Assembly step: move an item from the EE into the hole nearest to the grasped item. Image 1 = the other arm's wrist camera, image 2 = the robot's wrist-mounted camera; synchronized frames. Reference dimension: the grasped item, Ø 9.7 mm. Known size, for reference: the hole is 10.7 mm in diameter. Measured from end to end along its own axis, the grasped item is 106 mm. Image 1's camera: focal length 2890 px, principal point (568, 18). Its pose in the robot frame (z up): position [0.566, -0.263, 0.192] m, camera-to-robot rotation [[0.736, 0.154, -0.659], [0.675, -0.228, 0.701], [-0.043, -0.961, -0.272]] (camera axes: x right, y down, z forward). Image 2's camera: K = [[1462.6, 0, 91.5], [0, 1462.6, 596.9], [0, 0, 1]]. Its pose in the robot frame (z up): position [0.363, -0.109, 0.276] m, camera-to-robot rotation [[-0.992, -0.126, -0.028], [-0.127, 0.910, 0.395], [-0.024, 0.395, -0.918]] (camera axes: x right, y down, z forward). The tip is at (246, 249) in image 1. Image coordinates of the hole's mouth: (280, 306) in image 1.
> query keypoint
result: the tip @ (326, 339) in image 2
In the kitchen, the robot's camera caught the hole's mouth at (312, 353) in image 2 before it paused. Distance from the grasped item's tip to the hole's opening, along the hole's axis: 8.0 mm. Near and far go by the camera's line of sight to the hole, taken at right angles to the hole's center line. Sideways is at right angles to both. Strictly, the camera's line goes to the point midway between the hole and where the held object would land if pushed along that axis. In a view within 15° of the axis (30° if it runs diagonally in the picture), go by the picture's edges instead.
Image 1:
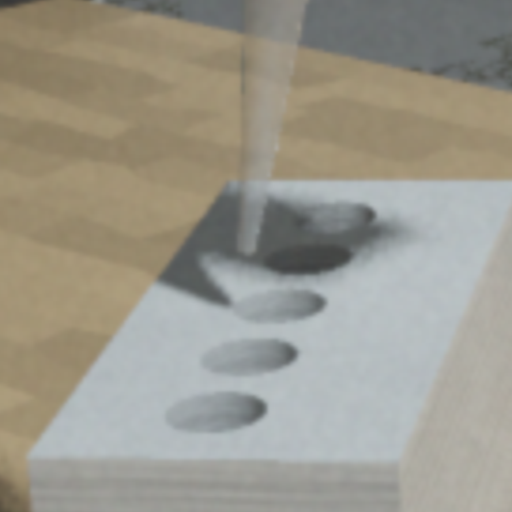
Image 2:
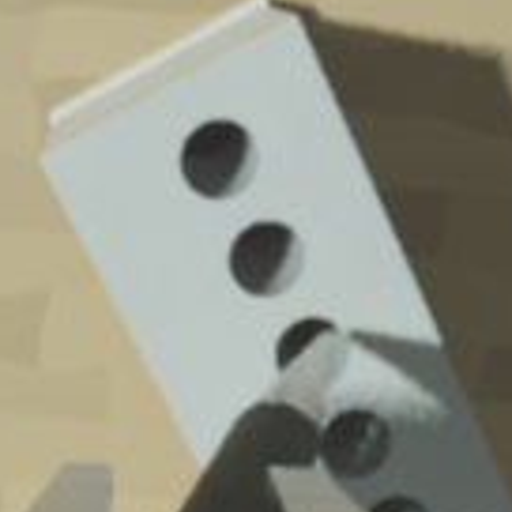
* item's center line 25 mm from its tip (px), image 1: (268, 47)
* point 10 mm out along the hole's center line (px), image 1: (273, 222)
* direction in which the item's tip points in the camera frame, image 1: [-0.14, 0.91, 0.40]
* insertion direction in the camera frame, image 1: [0.04, 0.96, 0.27]
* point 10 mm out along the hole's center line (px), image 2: (320, 371)
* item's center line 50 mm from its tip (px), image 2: (274, 444)
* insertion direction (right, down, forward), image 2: [0.02, -0.40, 0.92]
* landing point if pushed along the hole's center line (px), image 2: (319, 326)
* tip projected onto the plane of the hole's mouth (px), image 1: (251, 315)
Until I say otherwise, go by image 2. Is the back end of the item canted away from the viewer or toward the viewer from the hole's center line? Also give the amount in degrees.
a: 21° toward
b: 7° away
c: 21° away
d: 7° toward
d
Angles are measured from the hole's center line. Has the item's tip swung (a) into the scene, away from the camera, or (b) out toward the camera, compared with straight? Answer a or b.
a
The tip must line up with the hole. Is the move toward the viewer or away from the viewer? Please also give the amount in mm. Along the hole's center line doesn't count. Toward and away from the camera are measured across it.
away, 3.0 mm
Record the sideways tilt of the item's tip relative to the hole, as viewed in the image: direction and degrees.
Right, 11°
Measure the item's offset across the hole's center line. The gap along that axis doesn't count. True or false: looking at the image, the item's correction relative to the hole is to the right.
False
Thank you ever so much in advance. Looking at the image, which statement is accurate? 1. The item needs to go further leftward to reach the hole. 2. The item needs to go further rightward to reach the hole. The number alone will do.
1
